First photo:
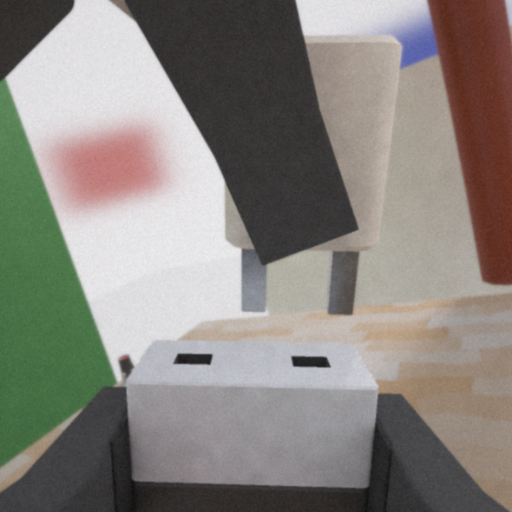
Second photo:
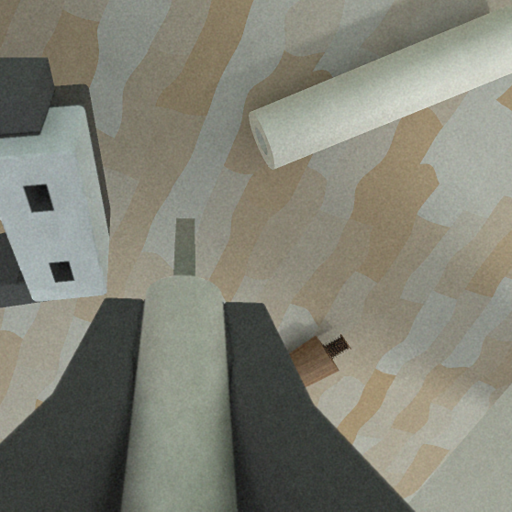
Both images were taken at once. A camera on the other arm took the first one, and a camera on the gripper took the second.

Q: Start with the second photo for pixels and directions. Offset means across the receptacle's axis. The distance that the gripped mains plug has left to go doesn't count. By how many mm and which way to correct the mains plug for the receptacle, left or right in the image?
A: 29.8 mm left
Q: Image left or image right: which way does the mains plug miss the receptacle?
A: Image right
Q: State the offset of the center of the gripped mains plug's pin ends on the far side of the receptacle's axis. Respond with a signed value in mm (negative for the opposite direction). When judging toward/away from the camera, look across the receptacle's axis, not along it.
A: 7.4
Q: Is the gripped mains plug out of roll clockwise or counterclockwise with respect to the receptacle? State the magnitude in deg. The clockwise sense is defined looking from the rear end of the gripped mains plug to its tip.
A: 2° clockwise
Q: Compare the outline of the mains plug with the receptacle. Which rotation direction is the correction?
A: Counterclockwise
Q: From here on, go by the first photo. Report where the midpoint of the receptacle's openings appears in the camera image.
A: [251, 360]
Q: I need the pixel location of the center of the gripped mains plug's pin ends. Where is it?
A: [296, 311]
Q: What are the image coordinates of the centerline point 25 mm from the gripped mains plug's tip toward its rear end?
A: [301, 216]
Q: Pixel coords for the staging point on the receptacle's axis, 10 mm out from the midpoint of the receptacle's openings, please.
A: [252, 309]
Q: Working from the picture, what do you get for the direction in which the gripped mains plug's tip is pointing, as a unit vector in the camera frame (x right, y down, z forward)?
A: [0.00, 0.94, 0.33]
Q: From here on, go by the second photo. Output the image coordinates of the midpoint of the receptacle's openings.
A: [51, 238]
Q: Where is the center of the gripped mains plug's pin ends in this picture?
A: [184, 261]
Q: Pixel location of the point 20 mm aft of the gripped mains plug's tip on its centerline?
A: [182, 339]
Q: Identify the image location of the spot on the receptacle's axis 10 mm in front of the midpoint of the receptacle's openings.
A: [43, 274]
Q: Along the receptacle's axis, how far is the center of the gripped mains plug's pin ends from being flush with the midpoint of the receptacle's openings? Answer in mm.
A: 0.4 mm
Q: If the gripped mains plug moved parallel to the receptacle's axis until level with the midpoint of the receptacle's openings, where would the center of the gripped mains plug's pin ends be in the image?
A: [184, 260]
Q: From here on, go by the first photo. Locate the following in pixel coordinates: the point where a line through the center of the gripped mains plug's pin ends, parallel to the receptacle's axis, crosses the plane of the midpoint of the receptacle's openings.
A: [295, 312]
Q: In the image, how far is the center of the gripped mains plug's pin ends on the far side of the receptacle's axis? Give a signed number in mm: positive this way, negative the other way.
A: 29.3
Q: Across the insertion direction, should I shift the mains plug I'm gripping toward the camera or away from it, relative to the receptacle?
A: I should shift it toward the camera.
